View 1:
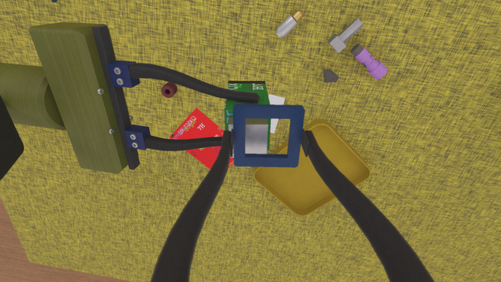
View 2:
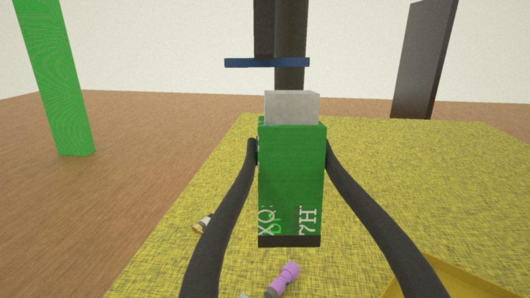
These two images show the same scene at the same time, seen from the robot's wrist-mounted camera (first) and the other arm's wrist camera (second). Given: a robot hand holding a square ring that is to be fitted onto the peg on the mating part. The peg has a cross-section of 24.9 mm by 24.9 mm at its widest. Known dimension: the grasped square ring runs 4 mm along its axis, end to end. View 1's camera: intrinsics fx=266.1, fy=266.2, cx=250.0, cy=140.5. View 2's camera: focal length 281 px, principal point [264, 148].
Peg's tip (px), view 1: [248, 141]
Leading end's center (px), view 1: [267, 135]
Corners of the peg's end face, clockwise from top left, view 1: [228, 124], [268, 124], [266, 157], [229, 157]
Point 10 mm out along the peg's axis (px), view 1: [248, 149]
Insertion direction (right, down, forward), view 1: [-0.03, -0.50, 0.86]
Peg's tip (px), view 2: [289, 91]
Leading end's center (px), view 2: [266, 66]
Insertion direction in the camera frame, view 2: [0.00, 0.96, 0.27]
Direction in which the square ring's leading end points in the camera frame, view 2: [0.01, 0.95, 0.30]
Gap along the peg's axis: 12 mm
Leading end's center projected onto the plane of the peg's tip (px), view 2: [266, 90]
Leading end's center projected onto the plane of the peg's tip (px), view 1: [265, 126]
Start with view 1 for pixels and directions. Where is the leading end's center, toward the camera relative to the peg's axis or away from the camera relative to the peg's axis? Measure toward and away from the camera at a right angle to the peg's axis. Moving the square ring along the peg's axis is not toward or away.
Toward
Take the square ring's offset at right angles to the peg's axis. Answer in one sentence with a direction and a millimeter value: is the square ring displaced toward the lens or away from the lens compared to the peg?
It is displaced 10 mm toward the lens.
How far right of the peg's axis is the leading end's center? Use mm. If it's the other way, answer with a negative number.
12
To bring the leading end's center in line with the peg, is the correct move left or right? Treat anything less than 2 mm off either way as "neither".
Left
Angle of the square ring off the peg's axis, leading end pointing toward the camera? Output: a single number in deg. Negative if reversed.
-1
